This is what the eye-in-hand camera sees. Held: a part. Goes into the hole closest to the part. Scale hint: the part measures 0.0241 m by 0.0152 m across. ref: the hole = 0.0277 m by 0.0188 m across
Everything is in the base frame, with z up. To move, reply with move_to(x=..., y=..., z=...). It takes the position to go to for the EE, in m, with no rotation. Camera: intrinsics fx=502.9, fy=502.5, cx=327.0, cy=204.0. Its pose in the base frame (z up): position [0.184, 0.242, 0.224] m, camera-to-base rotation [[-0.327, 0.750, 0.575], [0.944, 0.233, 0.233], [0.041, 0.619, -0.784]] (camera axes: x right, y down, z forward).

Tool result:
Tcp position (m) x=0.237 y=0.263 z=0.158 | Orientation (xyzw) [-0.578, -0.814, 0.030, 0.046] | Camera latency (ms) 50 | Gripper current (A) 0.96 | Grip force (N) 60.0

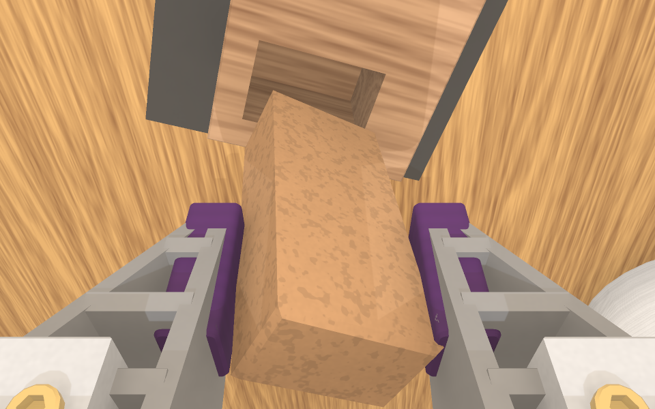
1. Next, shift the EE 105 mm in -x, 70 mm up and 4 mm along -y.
move_to(x=0.132, y=0.259, z=0.228)
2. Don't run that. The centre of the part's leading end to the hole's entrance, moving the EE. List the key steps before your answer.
Now at x=0.237 y=0.263 z=0.158
Move by x=-0.007 y=-0.001 z=-0.006
x: 0.237 - 0.007 = 0.230
y: 0.263 - 0.001 = 0.262
z: 0.158 - 0.006 = 0.152
Answer: move_to(x=0.230, y=0.262, z=0.152)
